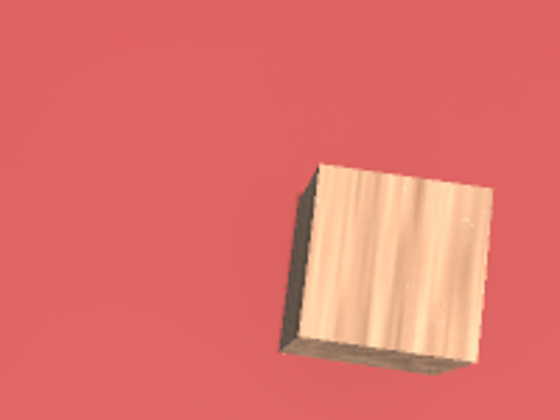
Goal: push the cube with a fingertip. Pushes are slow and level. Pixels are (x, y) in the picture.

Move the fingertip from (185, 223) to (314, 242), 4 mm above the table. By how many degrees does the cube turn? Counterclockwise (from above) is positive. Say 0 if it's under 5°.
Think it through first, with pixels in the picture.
In the picture, it goes mostly right.
The center of mass is at (380, 275). Projected to the push's height, it's at (370, 283).
The push's line passes above the center of mass.
Pushing right, above the center of mass, turns it clockwise.
Answer: -17
